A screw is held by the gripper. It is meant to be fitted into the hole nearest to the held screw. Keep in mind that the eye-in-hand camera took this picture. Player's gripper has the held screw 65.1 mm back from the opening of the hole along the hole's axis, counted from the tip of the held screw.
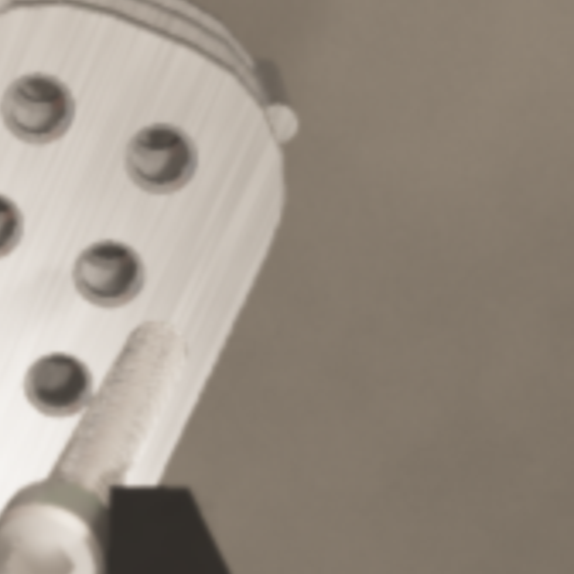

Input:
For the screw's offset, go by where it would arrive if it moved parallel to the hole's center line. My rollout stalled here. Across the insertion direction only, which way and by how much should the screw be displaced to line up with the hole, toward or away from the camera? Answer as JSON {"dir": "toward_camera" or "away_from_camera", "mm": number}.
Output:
{"dir": "away_from_camera", "mm": 1.4}
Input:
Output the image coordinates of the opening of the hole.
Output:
[161, 159]
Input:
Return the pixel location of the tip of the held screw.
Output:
[157, 348]
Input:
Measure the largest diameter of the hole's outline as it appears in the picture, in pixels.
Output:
57 px
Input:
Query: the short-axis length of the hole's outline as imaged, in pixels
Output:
54 px
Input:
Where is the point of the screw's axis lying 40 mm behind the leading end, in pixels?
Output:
[50, 546]
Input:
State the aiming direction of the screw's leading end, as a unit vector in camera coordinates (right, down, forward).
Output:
[0.23, -0.31, 0.92]
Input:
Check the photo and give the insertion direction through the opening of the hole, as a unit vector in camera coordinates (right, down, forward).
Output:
[0.01, -0.31, 0.95]
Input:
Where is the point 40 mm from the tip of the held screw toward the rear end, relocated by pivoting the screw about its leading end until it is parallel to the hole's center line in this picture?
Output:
[171, 551]
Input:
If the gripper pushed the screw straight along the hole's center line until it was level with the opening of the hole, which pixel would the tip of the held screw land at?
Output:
[143, 149]
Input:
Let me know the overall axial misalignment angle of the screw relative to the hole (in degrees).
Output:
13.0°
